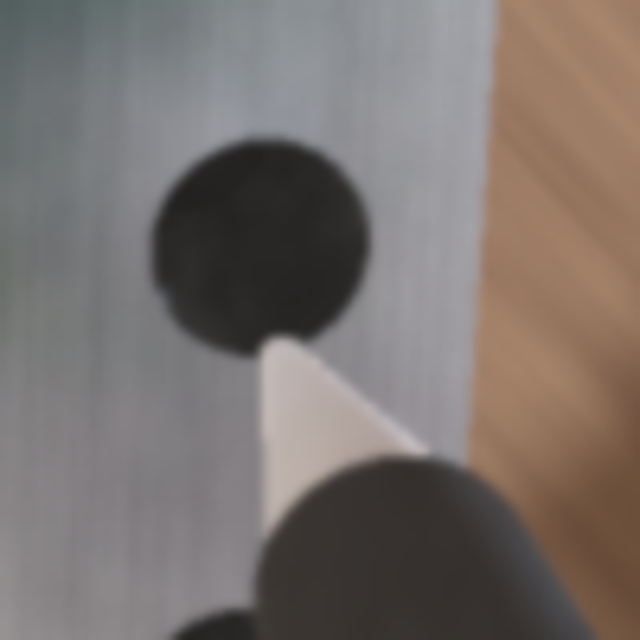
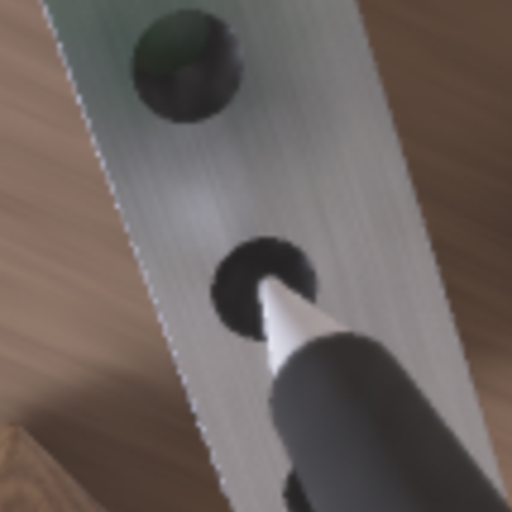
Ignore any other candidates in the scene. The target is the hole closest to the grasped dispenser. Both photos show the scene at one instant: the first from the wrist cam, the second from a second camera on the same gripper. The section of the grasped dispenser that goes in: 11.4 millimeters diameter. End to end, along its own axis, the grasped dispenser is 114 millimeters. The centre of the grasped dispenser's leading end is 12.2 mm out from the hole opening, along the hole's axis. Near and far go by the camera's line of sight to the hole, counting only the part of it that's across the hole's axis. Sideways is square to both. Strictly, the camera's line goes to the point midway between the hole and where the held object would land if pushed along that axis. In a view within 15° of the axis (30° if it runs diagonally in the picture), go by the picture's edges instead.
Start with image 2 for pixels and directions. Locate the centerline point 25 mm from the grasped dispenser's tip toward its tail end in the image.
(305, 344)

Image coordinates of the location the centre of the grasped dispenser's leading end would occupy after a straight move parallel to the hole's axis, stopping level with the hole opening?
(257, 262)

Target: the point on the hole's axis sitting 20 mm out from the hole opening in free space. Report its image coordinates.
(286, 333)

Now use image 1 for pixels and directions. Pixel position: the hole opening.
(260, 248)

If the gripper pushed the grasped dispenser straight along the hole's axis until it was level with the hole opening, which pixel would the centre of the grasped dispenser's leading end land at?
(253, 308)

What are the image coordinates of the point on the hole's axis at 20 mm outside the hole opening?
(308, 328)

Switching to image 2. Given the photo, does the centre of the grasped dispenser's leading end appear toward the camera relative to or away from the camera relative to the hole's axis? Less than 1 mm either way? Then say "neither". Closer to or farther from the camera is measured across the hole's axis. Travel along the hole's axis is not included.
toward

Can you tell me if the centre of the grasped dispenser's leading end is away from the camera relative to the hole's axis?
no

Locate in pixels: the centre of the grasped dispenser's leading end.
(269, 287)

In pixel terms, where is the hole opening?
(264, 289)

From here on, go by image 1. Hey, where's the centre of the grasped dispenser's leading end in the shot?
(281, 358)

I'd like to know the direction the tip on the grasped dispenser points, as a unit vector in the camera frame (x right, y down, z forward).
[0.02, -0.40, 0.92]

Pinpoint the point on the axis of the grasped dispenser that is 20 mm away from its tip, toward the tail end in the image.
(327, 452)

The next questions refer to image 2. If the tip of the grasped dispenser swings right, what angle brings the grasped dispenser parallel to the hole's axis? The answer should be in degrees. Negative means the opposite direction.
1.1

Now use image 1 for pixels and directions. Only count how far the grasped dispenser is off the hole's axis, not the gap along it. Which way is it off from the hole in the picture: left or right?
Left

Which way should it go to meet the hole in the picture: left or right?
Right

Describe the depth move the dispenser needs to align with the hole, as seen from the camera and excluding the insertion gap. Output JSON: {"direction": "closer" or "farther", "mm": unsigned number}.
{"direction": "closer", "mm": 2.9}

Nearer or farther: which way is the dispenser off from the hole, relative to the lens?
Farther
